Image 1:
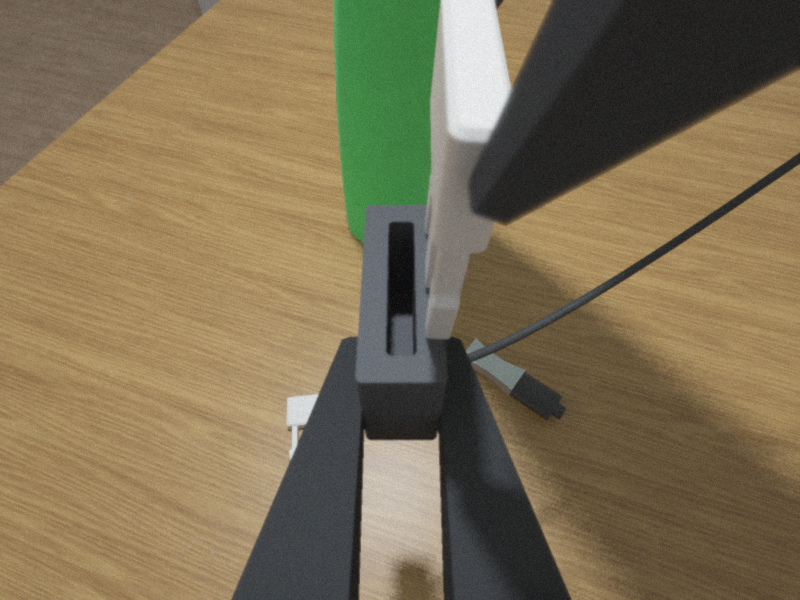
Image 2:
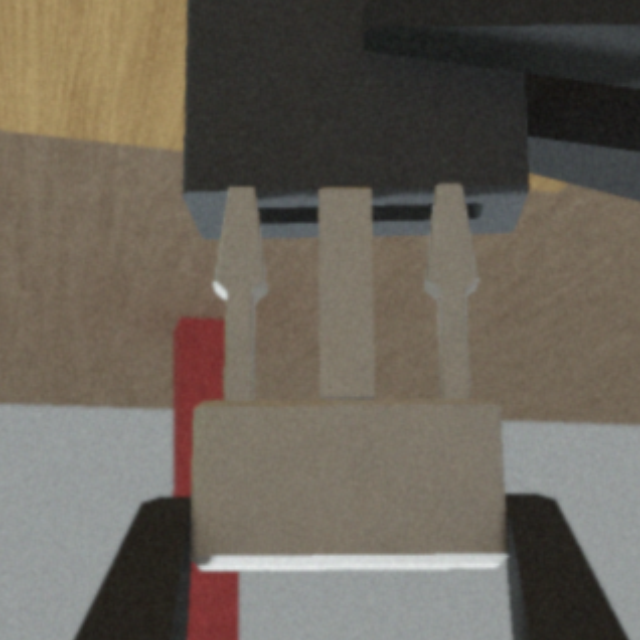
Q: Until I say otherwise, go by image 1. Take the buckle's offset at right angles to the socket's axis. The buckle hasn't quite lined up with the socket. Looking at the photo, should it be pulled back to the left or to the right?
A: It should be pulled back to the left.
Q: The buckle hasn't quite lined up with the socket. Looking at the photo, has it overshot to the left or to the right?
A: It has overshot to the right.
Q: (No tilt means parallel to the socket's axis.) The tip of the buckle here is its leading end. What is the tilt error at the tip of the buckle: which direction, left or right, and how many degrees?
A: Left, 2°
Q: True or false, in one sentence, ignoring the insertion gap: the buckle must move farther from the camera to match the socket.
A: False, it must not move farther from the camera.
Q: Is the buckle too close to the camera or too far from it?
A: Too far
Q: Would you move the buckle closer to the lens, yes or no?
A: Yes
